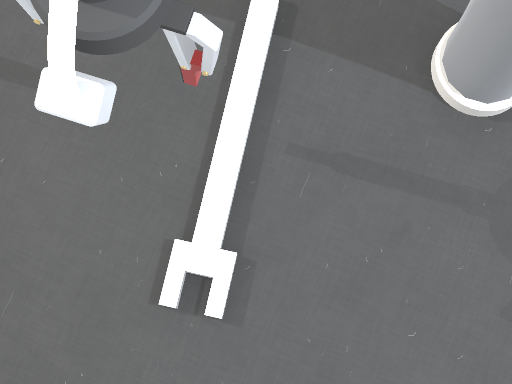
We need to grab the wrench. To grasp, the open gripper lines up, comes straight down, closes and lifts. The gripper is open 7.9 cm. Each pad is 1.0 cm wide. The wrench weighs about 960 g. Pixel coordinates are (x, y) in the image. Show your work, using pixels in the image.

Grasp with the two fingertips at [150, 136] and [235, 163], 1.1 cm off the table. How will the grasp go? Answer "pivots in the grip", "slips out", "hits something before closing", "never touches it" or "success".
Way in: a finger hits the wrench at [233, 168].
Answer: hits something before closing
